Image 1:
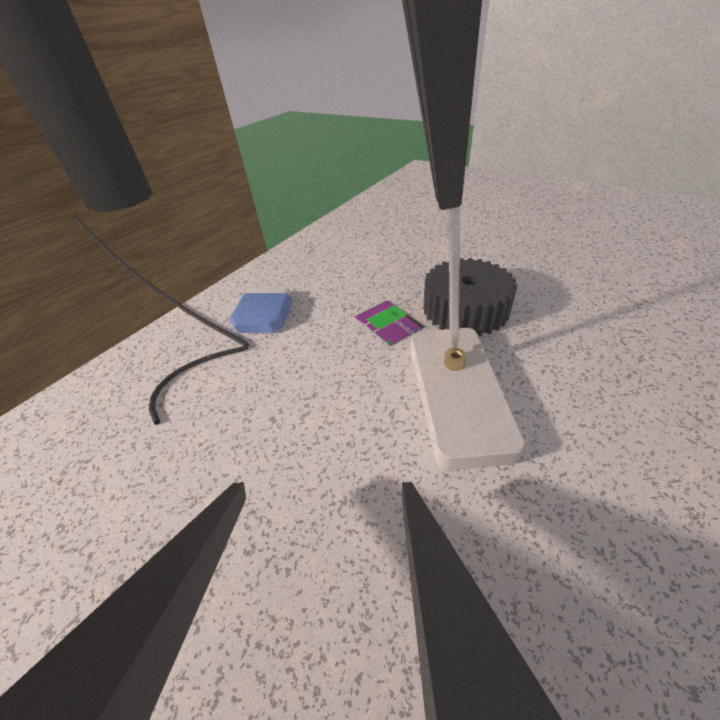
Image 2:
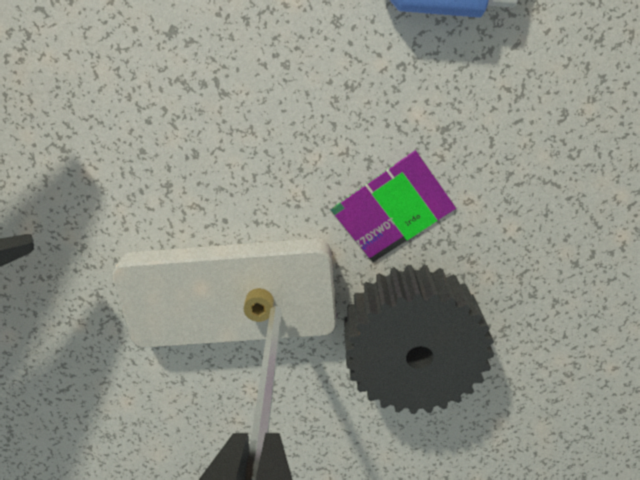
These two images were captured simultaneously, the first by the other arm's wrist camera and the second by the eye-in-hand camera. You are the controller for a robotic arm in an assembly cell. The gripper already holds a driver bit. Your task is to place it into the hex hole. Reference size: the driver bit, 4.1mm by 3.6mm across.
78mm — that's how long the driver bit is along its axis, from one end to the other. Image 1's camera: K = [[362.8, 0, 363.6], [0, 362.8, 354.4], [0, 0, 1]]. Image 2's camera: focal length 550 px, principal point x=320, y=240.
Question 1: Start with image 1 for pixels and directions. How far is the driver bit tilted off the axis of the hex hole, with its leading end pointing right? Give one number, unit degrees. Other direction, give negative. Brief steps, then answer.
Leading end at x=454, y=345
50 mm back along its center line: x=454, y=249
If it were straight, that would be at x=468, y=249
The difference has a component of 13.7 px left
At about 2.67 px/mm, that's 13.7 / 2.67 = 5.1 mm
Its back end leans asin(5.1 / 50) = 6° that way, so its leading end points right
Answer: 6
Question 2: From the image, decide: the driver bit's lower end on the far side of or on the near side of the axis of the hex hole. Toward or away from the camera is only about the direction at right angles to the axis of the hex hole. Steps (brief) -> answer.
Image 1: leading end at x=454, y=345, hex hole at x=455, y=354
Image 2: leading end at x=276, y=310, hex hole at x=257, y=309
Let g be the gap along the axis, d the offset away from image 1's camera, and s the offset to the right in image 1
s ≈ -1.4 mm
In image 1 it looks 4.4 mm out along the axis: 0.72 g + 0.69 d = 4.4
In image 2 it looks 6.1 mm across the axis (right is positive): 1.0 d - 0.04 s = 6.1
Solving: g = 0.3 mm, d = 6.0 mm
Answer: far side
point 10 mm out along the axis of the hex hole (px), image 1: x=458, y=338
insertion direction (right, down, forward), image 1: [0.07, 0.72, 0.70]
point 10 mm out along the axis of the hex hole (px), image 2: x=254, y=326
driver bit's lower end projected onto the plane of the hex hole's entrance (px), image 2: x=276, y=310
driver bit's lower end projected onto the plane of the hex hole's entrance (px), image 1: x=454, y=345
